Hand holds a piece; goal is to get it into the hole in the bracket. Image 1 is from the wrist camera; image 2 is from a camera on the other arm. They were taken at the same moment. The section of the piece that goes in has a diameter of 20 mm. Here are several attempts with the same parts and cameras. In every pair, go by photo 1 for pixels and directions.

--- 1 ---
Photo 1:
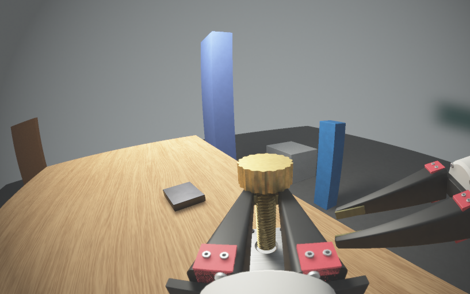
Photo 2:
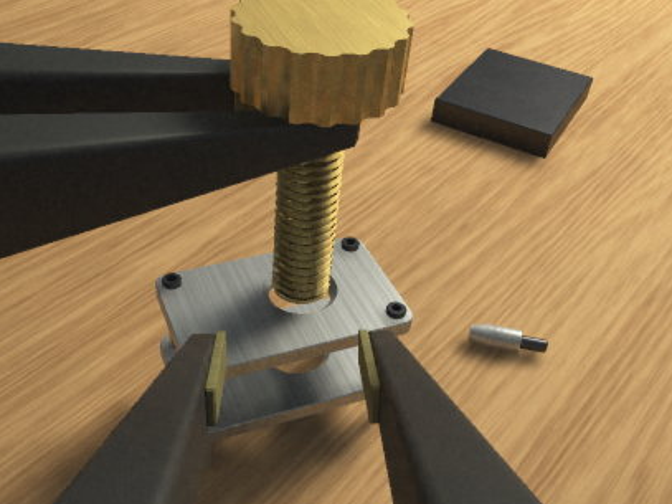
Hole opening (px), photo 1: [266, 245]

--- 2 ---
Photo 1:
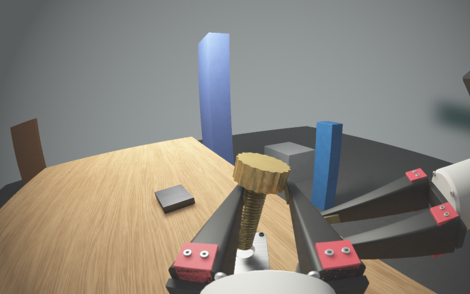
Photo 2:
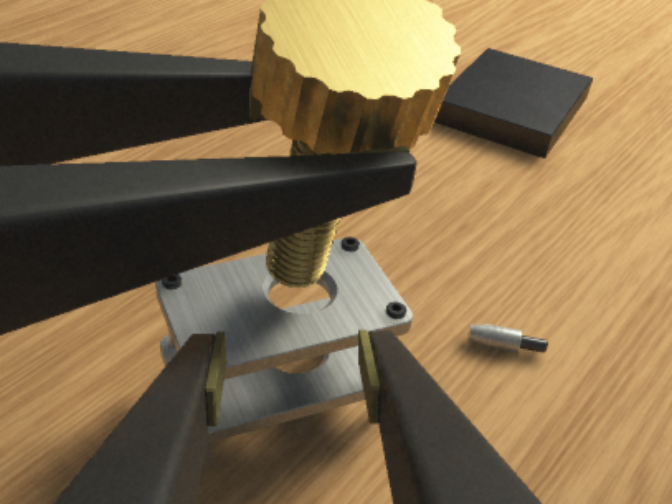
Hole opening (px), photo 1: [243, 250]

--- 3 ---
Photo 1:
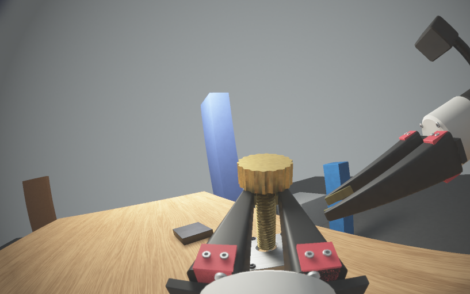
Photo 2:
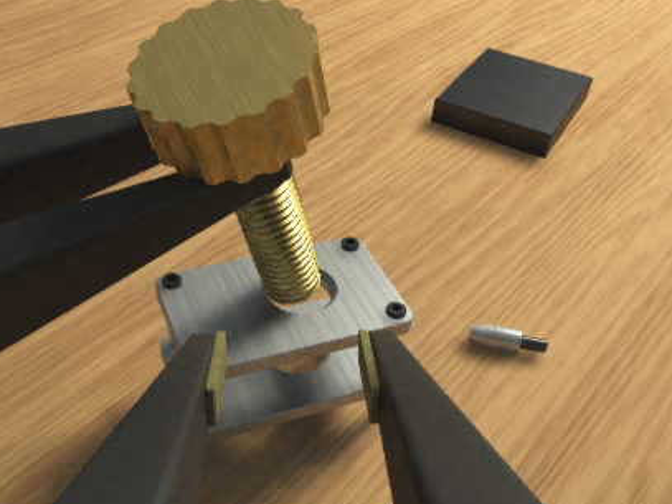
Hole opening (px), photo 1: [266, 246]
